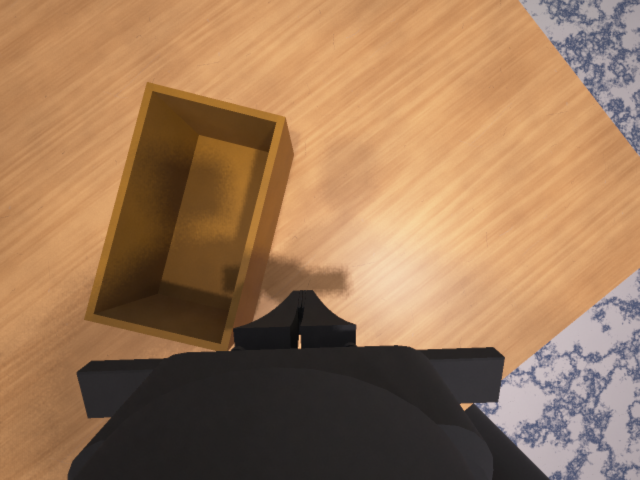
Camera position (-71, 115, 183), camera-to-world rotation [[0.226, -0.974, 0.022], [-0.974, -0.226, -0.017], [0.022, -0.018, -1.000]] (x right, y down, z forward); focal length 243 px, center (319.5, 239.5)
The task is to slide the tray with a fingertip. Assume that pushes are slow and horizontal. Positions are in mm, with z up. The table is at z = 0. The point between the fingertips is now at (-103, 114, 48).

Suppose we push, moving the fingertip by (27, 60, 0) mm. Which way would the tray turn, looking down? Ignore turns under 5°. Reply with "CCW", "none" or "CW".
none
